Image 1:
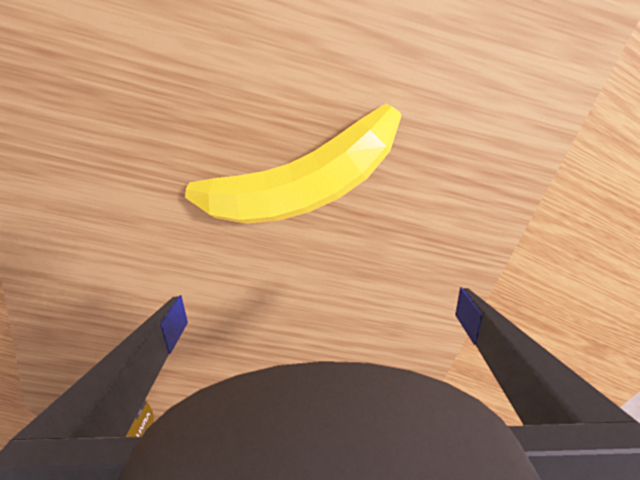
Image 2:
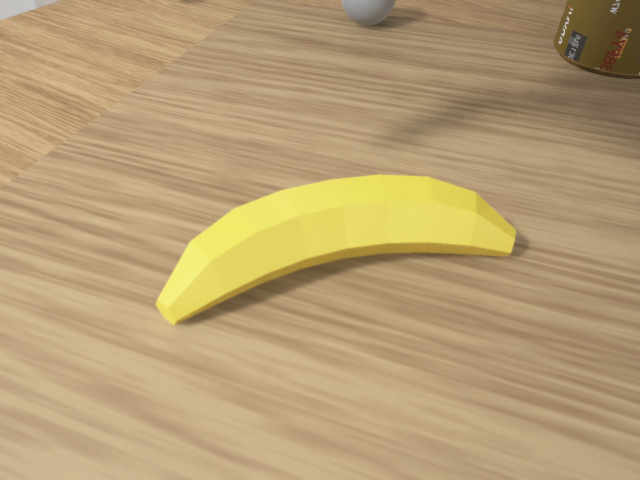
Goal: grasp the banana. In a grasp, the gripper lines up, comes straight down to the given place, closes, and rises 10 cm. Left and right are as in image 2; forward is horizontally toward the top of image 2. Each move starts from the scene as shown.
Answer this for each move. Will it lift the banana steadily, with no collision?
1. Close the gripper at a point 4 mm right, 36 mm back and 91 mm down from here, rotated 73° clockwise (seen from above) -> Yes.
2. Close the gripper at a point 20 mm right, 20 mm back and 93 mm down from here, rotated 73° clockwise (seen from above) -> Yes.
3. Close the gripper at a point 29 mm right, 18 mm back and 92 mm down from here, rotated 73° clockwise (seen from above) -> Yes.
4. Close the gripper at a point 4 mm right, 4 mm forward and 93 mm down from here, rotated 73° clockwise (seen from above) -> Yes.
